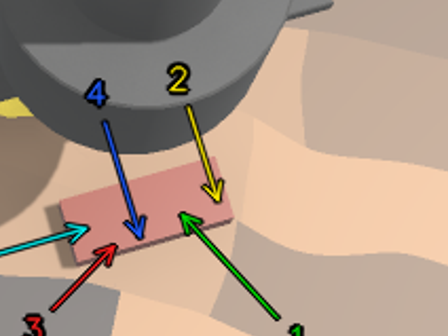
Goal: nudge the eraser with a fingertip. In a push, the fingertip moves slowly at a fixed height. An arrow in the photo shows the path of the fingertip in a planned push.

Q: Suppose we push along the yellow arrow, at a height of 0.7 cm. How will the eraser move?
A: It slides, and turns clockwise by about 25° (seen from above).

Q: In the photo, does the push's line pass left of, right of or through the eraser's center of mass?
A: Right of it

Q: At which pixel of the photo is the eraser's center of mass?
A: (145, 212)

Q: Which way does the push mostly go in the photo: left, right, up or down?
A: down
